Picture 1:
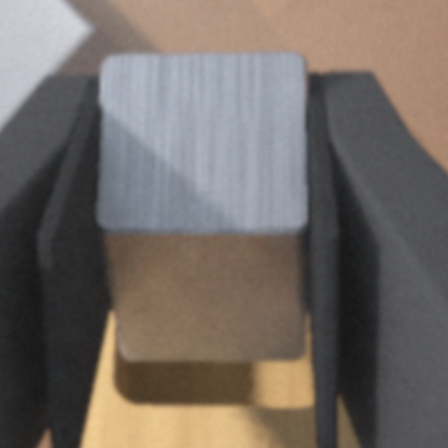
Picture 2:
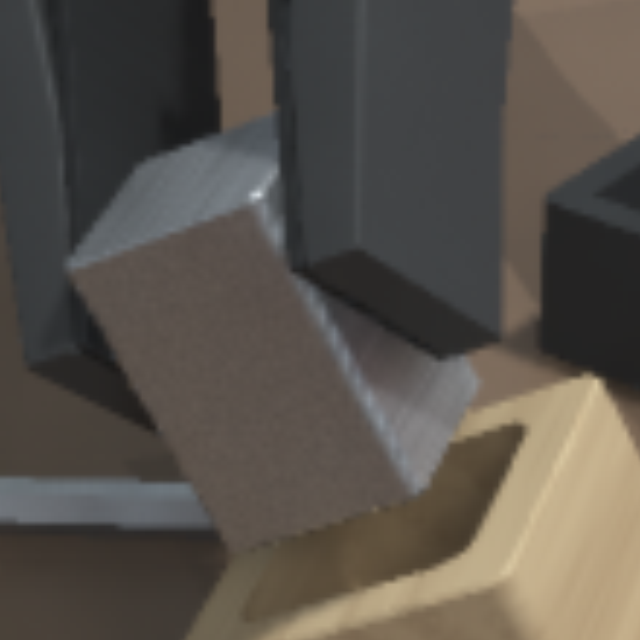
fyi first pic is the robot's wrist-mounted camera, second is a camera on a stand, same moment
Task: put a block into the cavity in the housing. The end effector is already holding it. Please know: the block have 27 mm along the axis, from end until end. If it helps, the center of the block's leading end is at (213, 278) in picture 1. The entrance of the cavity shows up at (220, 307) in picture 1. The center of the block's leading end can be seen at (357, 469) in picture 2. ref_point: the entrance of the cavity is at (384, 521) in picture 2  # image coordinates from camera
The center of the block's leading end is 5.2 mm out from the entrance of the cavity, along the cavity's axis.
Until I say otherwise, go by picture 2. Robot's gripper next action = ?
It's lined up and straight, so guide it straight in.
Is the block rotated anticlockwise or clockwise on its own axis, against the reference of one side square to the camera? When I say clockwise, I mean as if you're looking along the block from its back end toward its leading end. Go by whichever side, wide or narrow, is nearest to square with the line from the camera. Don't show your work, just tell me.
Clockwise
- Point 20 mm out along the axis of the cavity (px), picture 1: (214, 212)
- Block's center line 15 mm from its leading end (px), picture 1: (207, 204)
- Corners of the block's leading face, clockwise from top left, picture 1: (126, 199), (303, 198), (307, 363), (119, 362)
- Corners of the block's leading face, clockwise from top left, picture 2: (295, 441), (485, 379), (424, 498), (226, 560)
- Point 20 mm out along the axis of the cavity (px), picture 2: (264, 308)
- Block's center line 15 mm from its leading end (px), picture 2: (266, 307)
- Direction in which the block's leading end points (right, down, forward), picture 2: [0.47, 0.80, 0.38]
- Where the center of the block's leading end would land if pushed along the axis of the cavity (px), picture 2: (387, 523)
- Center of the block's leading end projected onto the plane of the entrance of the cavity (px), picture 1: (215, 301)
